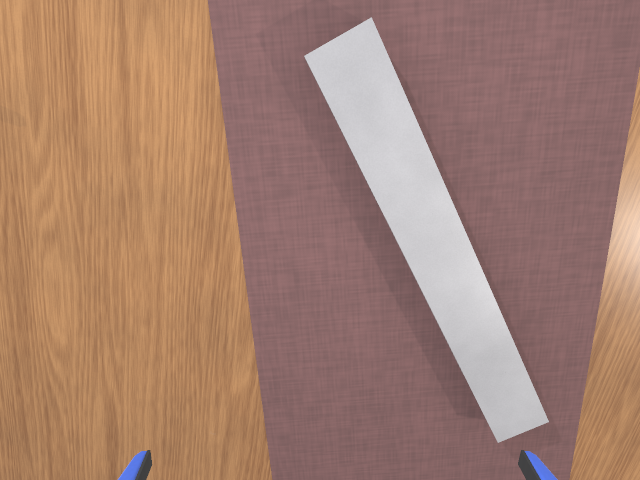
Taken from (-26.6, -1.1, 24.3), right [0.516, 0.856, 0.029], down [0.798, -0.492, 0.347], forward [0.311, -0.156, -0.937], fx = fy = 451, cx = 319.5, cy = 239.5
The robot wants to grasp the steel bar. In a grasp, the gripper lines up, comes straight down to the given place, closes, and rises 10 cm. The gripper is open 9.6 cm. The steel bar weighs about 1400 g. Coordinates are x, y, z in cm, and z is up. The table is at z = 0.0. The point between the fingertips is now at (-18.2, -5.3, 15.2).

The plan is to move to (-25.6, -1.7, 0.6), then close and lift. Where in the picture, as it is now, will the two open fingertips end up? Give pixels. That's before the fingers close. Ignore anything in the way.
(210, 94) and (402, 99)

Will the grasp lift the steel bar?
No

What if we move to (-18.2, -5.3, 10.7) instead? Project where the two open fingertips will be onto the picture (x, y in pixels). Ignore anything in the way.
(193, 353) and (463, 355)

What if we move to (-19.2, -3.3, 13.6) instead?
(204, 354) and (544, 357)
